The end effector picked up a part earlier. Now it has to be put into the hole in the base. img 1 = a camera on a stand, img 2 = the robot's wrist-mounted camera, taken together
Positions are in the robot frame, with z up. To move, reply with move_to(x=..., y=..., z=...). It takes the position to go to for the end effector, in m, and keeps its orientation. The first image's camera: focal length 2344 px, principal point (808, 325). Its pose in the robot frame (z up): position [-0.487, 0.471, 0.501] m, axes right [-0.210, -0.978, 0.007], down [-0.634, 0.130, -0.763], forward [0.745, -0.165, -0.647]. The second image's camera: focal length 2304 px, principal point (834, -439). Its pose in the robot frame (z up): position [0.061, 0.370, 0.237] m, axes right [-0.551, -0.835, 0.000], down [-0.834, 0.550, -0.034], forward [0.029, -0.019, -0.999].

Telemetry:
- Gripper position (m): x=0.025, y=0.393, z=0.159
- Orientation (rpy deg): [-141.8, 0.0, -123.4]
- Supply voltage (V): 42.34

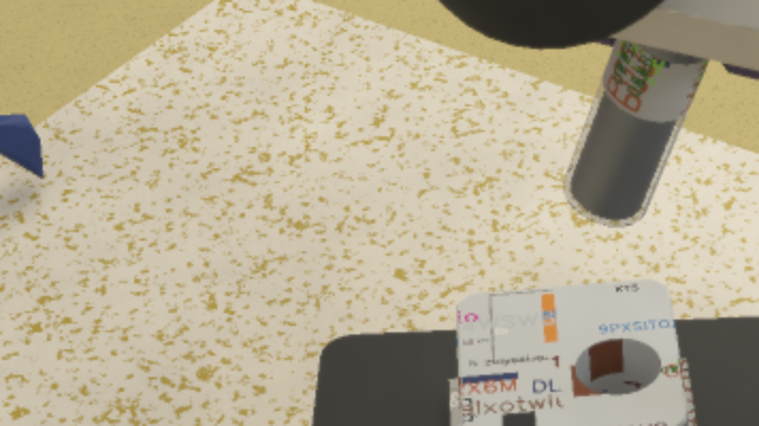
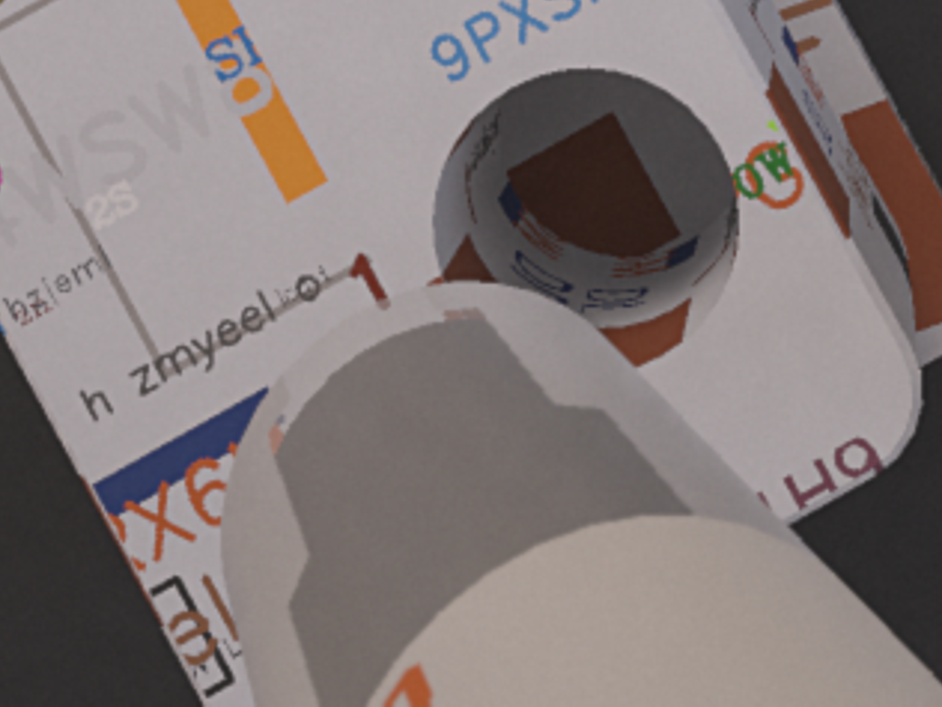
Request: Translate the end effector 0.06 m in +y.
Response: move_to(x=0.025, y=0.453, z=0.159)
